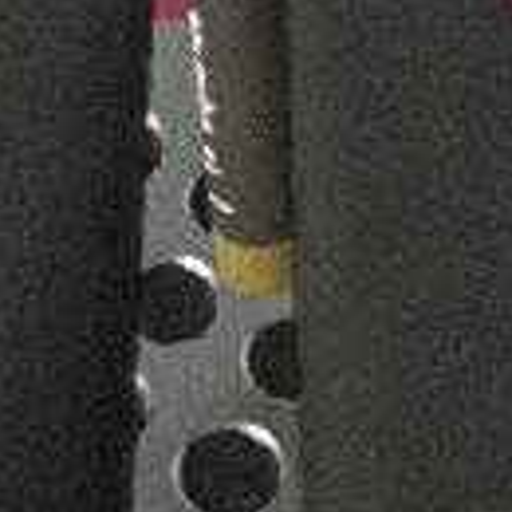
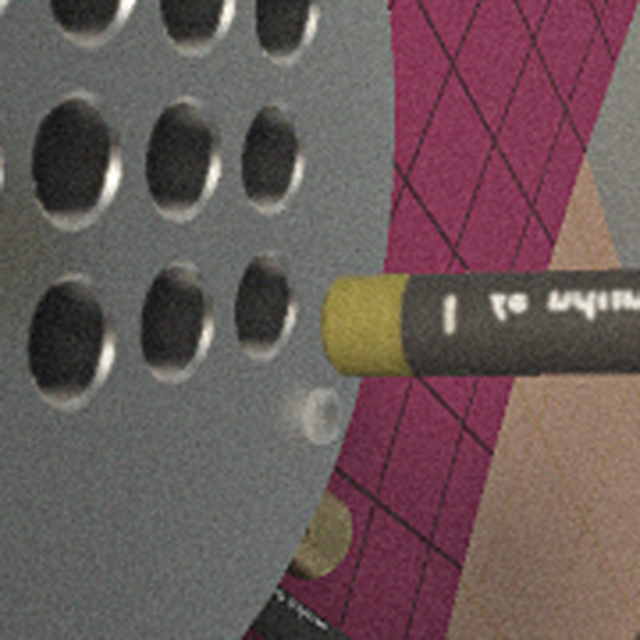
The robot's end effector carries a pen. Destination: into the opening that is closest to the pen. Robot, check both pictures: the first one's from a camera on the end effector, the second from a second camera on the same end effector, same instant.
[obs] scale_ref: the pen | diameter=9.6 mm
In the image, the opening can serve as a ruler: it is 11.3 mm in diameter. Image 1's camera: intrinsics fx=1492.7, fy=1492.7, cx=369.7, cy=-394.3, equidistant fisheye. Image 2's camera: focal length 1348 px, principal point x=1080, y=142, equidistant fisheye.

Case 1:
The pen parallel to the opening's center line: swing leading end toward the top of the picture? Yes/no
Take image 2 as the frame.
Yes
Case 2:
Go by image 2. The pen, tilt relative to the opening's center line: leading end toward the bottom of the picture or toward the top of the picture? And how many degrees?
9 deg down
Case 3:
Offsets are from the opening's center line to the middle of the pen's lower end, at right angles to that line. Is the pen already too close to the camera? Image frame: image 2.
Yes
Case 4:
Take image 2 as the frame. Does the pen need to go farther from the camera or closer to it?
Farther from the camera, by 1.9 mm.
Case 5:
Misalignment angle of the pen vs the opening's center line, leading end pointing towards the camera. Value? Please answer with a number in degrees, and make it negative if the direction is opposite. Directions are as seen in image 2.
7
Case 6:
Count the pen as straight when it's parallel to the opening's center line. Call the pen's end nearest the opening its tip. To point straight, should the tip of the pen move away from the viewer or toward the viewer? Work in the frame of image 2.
away
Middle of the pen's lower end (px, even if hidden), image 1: x=264, y=268
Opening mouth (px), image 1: x=295, y=356
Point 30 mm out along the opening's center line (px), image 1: x=296, y=228
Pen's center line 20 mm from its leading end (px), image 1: x=252, y=134
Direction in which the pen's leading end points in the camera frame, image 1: [0.02, 0.91, 0.41]
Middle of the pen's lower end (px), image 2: x=336, y=326
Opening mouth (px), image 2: x=177, y=322
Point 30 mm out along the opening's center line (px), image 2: x=418, y=369
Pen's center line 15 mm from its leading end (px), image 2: x=480, y=324
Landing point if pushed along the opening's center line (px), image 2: x=171, y=294
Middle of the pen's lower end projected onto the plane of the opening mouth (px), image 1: x=267, y=354
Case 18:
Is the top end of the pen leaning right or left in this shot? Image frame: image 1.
Left.
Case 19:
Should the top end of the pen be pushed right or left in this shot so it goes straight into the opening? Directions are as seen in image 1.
Right.
